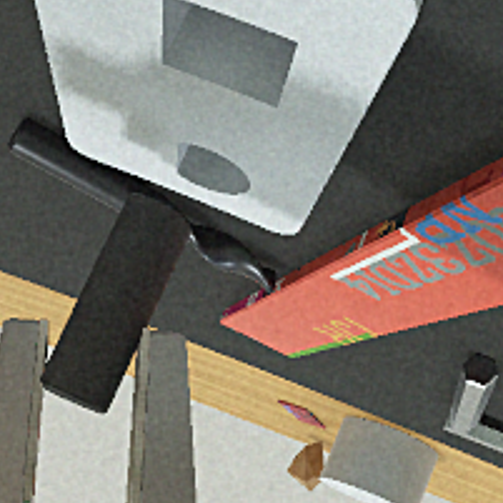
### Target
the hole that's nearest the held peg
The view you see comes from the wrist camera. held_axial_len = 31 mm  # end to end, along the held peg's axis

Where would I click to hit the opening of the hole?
[205, 169]
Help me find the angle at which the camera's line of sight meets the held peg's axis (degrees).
71°
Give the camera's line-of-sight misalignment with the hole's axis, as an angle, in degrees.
67°
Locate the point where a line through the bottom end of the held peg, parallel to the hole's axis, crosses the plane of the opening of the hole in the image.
[179, 153]
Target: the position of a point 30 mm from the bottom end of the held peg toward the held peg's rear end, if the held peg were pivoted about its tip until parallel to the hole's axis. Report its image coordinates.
[70, 392]
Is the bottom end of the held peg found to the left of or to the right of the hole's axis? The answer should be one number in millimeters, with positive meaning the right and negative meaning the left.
-5
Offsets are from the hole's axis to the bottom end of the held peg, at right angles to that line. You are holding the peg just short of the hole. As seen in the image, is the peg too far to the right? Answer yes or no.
No
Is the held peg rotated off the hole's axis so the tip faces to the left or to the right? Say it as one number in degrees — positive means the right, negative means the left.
1
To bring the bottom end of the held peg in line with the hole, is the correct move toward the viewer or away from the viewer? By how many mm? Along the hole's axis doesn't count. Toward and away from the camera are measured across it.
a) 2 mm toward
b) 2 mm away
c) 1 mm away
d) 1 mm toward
b
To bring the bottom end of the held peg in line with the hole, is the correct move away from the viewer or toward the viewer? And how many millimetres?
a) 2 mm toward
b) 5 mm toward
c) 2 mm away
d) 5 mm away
c
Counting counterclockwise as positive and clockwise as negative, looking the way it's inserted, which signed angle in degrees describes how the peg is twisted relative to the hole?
-5°
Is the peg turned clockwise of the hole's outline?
Yes.
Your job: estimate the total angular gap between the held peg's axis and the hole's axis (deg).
1°
